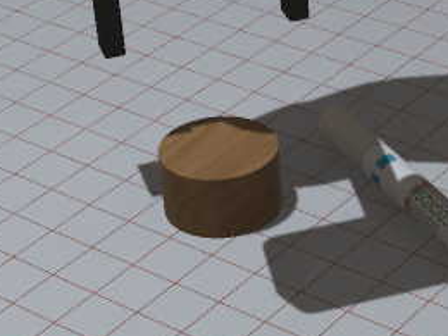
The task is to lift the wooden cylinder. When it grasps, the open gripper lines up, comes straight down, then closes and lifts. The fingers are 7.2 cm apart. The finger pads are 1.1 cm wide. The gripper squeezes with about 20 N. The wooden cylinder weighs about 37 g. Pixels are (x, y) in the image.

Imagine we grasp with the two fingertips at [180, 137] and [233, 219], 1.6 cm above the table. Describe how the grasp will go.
It's held firmly, and lifts cleanly.
